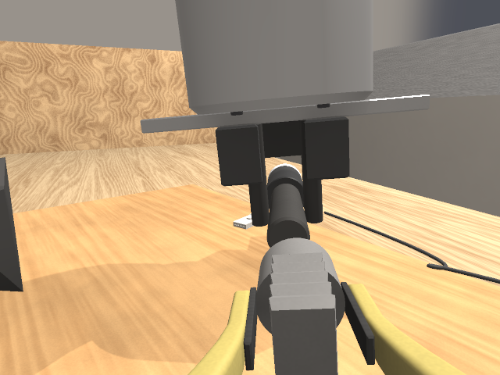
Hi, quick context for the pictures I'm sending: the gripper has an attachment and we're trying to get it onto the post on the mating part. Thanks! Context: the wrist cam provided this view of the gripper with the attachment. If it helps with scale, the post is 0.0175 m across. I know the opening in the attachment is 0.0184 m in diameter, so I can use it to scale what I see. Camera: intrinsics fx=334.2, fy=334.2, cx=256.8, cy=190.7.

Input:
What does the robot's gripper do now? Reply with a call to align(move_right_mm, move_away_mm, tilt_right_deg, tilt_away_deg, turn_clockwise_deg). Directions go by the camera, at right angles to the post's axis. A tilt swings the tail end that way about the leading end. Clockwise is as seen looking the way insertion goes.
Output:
align(-1.9, -1.6, 0, 0, 0)
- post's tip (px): (288, 238)
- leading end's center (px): (296, 272)
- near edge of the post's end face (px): (286, 220)
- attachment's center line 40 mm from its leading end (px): (305, 360)
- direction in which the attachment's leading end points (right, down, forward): [0.07, -0.22, 0.97]
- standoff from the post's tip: 27 mm
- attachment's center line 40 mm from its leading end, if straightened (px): (305, 360)
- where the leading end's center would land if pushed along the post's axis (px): (293, 241)
